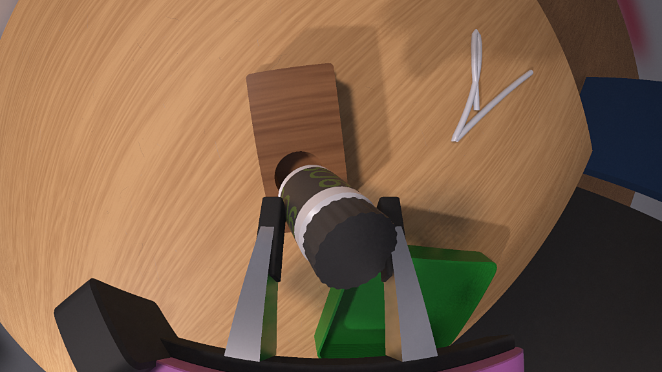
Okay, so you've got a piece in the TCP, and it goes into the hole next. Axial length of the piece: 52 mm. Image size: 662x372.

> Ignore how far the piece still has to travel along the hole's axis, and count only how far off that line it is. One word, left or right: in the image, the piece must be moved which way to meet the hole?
left
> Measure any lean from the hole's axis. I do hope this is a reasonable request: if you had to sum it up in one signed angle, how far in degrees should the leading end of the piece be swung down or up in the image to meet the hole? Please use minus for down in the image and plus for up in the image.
-5°
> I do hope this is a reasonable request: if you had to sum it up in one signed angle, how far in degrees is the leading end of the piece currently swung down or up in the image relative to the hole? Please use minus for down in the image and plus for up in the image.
+5°
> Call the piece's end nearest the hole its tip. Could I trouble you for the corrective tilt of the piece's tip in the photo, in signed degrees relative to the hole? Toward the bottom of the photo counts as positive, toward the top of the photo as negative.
+5°
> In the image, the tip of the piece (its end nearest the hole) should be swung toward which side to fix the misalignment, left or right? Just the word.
right
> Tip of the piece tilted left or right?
Left
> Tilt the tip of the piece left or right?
Right
